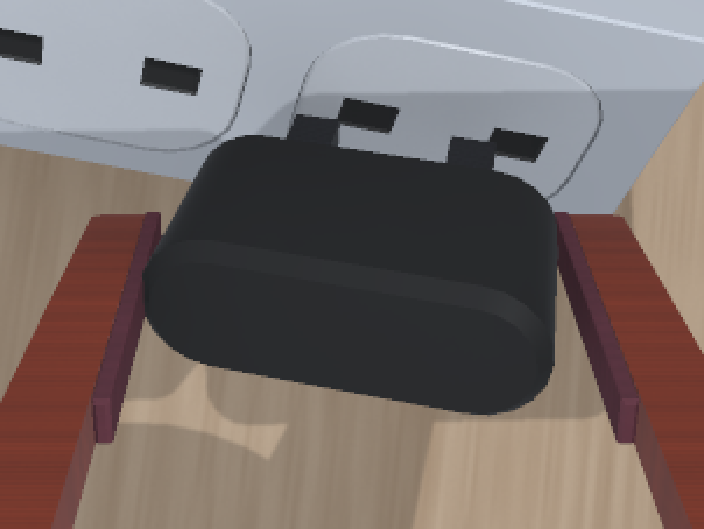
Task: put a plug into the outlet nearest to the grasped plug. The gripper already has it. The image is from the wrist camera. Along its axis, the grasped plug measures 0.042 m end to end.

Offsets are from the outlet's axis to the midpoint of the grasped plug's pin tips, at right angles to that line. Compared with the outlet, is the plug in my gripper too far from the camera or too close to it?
It's too close to the camera.

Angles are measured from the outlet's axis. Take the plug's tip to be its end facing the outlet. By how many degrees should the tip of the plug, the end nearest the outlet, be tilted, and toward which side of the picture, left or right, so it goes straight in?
8° to the left

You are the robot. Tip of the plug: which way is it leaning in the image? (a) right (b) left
a

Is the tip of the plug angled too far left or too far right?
Too far right

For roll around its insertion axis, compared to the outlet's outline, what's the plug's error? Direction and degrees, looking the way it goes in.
Counterclockwise 13°

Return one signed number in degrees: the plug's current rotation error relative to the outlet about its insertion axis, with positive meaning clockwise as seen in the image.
-13

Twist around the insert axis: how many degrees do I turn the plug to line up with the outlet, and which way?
13°, clockwise

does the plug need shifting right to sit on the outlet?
yes

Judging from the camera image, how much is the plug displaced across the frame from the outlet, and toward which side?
6.7 mm toward the left

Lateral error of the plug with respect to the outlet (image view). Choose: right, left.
Left

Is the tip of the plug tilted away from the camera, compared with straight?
Yes
